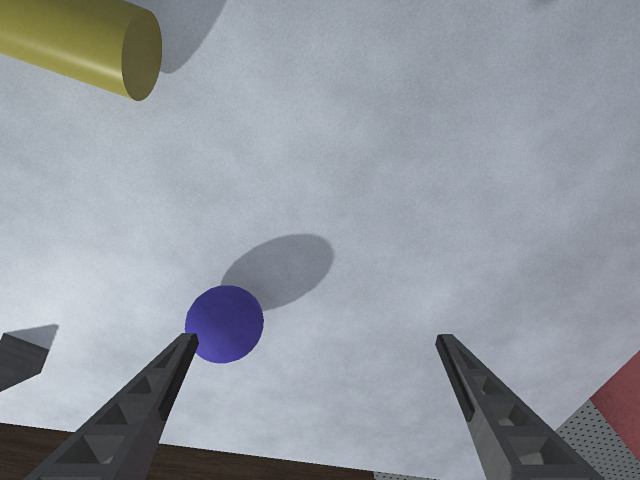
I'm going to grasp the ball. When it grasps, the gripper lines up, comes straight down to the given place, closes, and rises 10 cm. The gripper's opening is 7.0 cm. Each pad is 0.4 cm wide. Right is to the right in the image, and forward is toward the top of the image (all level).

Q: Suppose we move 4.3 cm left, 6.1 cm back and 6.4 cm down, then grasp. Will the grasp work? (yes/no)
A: yes

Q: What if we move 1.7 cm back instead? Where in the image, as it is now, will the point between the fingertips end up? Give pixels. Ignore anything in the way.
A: [317, 376]
